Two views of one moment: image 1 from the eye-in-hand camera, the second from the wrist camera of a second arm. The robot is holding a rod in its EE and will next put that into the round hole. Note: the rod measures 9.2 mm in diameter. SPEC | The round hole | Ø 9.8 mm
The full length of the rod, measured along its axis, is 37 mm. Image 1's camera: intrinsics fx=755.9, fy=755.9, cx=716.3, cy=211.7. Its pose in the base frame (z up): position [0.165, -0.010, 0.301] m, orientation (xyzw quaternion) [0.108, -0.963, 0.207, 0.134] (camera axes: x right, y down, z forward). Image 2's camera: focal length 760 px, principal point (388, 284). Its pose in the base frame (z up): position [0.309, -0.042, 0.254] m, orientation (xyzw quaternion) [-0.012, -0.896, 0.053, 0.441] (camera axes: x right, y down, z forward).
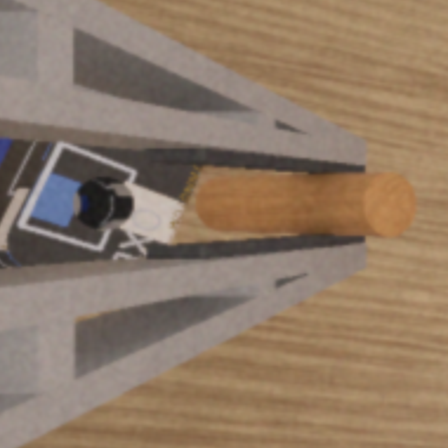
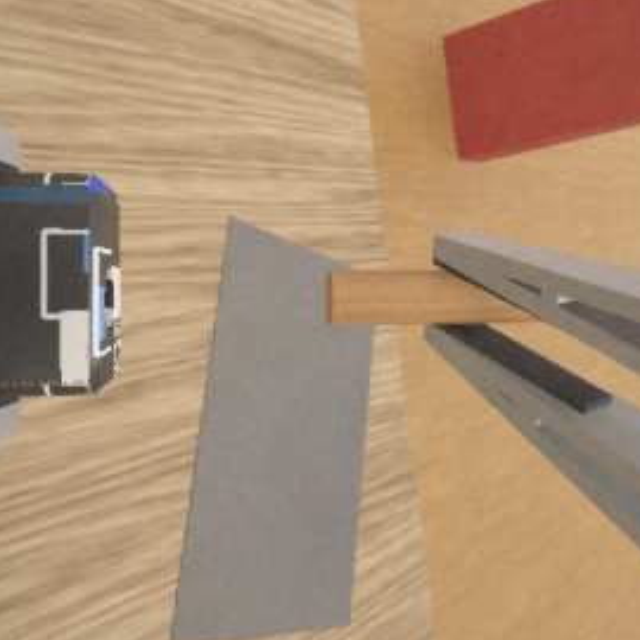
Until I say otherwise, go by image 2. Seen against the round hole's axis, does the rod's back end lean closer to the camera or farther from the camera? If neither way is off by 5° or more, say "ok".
ok
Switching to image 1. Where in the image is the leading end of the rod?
(224, 203)
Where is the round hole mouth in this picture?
(104, 203)
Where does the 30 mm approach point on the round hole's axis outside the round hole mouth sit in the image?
(207, 204)
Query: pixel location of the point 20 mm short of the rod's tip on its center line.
(308, 204)
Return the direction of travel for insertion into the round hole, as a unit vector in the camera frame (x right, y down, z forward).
[-0.91, -0.01, 0.42]
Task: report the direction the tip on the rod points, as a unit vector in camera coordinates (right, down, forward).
[-0.91, -0.01, 0.42]
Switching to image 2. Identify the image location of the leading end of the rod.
(328, 297)
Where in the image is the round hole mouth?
(109, 298)
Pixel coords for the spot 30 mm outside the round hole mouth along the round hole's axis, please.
(300, 297)
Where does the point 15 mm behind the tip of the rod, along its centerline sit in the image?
(416, 297)
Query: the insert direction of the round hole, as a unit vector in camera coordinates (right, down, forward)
[-0.98, 0.00, -0.21]
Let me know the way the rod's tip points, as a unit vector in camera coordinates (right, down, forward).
[-0.98, 0.00, -0.21]
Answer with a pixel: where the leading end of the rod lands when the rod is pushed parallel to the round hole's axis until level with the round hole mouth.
(109, 298)
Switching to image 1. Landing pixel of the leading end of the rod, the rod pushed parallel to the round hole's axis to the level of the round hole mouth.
(104, 203)
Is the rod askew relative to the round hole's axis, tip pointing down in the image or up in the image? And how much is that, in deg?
0°
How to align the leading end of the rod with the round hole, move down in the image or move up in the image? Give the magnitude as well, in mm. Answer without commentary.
0 mm
